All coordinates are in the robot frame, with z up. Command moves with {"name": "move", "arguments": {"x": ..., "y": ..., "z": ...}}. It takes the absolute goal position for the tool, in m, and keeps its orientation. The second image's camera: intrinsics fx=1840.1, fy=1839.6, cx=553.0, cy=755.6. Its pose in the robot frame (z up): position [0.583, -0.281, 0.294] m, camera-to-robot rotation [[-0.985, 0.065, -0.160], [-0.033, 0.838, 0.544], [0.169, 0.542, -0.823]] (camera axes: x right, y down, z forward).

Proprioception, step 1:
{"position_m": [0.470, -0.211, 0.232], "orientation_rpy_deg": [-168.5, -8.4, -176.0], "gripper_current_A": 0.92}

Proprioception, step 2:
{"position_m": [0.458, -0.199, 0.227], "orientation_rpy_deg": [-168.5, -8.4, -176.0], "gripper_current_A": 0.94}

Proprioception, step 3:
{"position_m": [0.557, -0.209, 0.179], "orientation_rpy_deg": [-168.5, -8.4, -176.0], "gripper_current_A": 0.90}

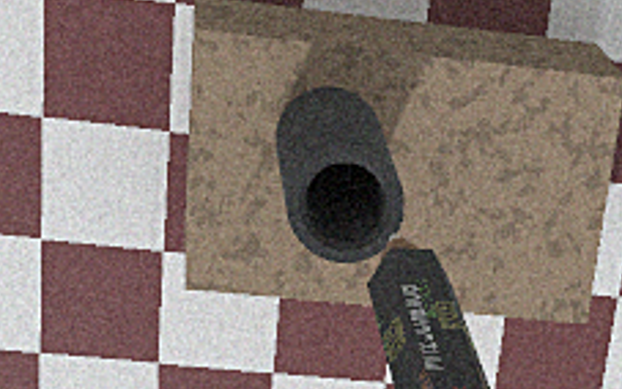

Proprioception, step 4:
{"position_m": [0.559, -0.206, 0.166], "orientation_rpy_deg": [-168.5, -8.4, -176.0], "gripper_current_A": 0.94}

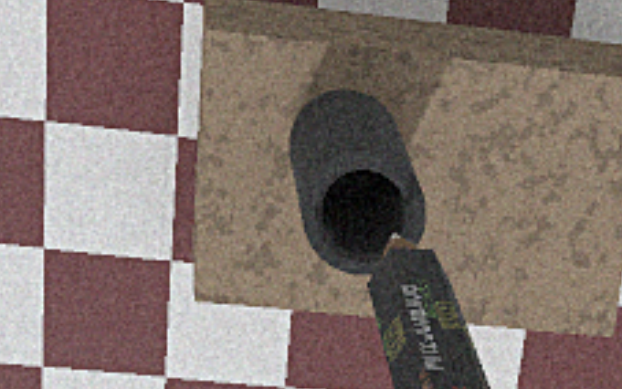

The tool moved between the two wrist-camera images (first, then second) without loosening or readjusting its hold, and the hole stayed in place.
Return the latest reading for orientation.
[-168.5, -8.4, -176.0]
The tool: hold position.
{"name": "move", "arguments": {"x": 0.559, "y": -0.206, "z": 0.166}}
